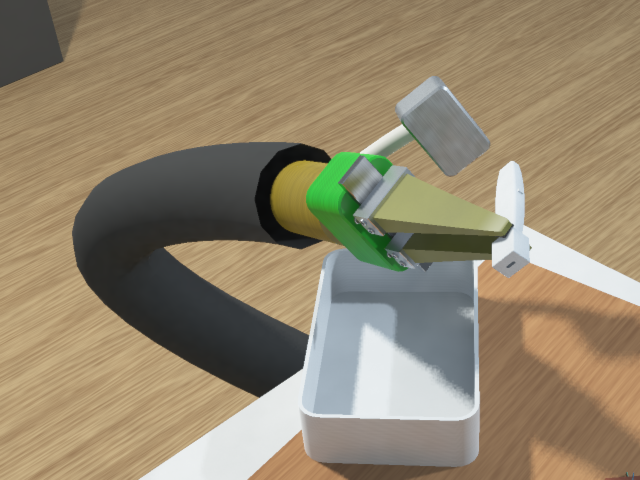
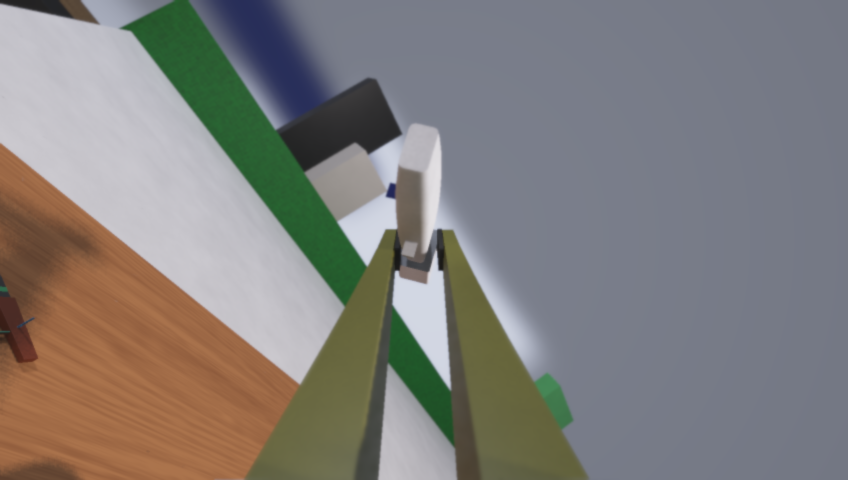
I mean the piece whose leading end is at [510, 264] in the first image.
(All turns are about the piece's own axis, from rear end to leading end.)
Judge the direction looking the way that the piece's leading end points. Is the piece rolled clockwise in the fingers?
yes
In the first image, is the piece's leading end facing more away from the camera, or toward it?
toward
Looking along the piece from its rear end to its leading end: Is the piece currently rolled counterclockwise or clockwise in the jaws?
clockwise
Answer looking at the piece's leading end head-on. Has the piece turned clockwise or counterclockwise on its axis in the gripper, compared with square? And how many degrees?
14° counterclockwise
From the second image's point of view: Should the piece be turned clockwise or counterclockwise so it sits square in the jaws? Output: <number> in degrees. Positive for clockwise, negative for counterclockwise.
-14
